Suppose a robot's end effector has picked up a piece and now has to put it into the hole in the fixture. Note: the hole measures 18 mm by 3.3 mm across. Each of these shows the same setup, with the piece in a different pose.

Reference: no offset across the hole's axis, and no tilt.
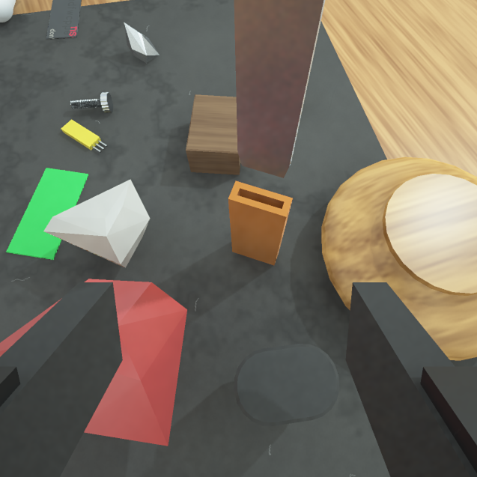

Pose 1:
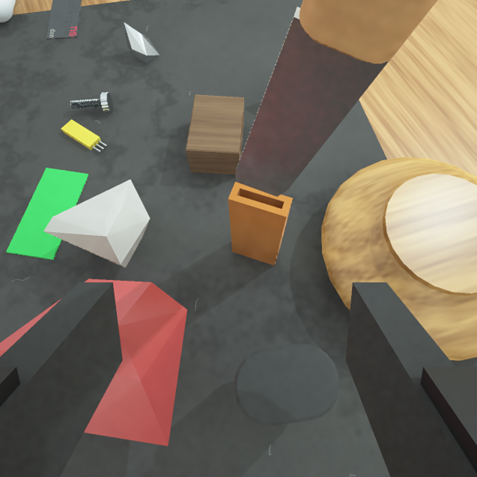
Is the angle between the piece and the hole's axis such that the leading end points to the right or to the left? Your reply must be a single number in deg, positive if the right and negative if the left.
-11

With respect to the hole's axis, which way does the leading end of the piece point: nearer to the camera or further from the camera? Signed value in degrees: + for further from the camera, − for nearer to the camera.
7

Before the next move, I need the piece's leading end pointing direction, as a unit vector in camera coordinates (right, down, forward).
[-0.21, 0.28, 0.94]

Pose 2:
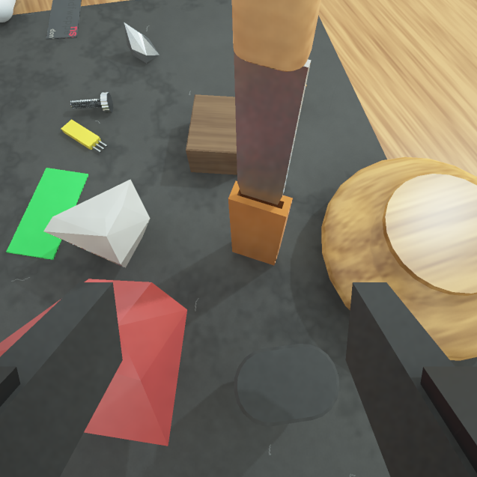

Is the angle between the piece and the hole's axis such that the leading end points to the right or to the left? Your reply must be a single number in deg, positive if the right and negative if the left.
0

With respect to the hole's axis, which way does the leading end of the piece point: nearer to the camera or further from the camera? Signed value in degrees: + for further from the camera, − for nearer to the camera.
0

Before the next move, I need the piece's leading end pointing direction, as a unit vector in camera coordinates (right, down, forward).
[-0.02, 0.42, 0.91]
